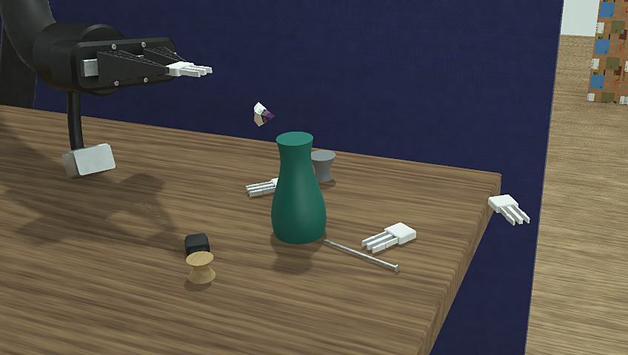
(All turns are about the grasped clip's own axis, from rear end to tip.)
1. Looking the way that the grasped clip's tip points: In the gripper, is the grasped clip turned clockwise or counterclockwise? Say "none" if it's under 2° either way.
clockwise
